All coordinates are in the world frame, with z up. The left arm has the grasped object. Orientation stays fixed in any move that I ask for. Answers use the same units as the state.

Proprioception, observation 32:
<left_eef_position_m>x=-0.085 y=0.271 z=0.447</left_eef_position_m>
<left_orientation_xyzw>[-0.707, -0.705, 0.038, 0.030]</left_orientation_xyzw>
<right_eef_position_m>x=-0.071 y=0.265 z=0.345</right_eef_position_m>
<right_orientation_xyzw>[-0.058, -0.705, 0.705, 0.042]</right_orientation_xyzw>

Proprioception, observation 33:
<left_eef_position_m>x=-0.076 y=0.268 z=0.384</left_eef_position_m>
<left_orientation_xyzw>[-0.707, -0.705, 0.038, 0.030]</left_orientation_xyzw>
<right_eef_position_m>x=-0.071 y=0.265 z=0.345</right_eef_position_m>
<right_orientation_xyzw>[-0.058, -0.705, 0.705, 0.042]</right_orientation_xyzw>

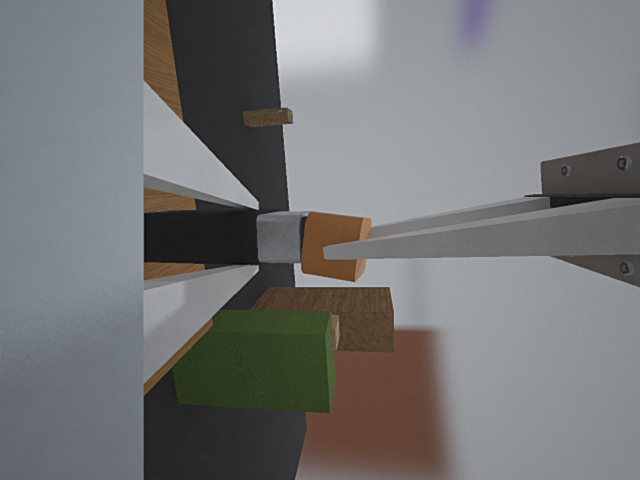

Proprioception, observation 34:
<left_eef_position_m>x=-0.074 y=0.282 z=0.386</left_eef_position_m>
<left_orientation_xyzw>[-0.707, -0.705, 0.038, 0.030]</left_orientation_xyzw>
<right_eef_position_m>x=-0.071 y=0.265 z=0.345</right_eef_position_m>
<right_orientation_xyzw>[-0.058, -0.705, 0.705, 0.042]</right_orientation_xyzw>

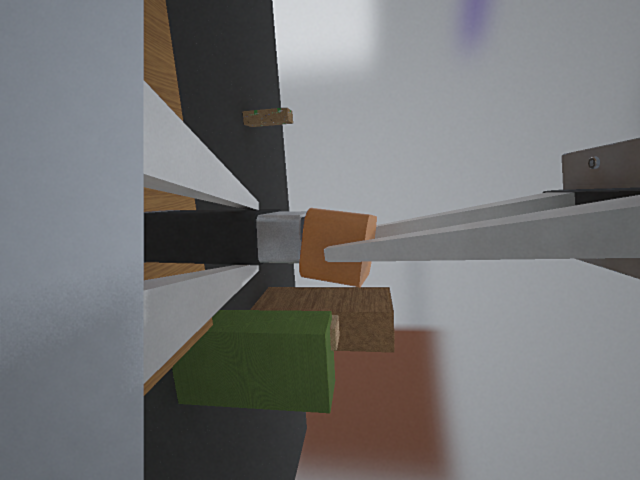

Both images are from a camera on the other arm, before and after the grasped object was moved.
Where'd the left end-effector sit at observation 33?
x=-0.076 y=0.268 z=0.384
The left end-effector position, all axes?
x=-0.074 y=0.282 z=0.386
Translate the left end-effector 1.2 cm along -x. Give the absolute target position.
x=-0.086 y=0.282 z=0.386
